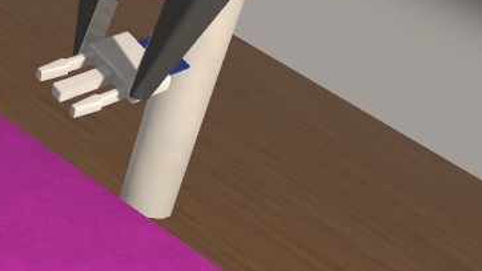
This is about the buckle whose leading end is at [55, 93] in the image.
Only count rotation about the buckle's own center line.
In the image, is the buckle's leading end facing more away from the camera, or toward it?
Toward
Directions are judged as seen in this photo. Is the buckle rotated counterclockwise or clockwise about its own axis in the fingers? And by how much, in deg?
15° clockwise
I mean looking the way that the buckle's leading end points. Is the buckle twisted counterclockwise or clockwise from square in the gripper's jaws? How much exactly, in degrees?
15° counterclockwise
